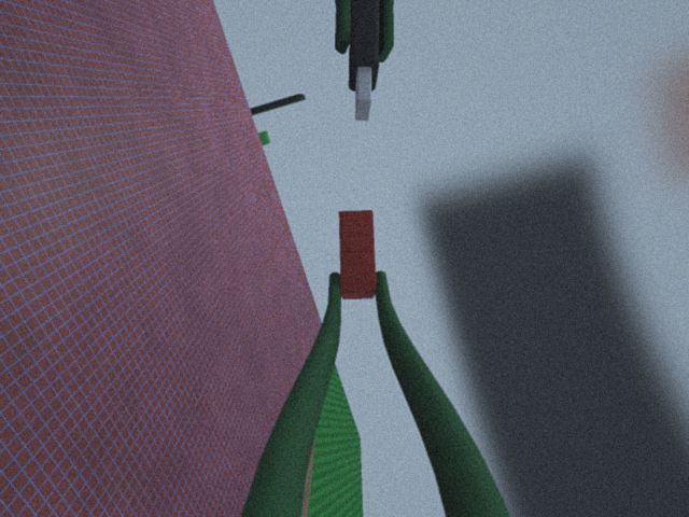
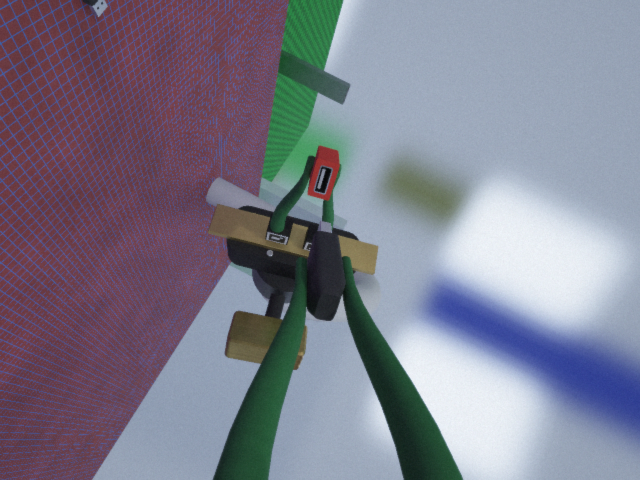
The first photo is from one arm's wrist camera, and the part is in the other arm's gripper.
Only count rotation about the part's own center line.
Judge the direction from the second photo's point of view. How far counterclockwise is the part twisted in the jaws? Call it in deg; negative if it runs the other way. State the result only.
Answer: -14
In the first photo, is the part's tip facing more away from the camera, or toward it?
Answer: Toward
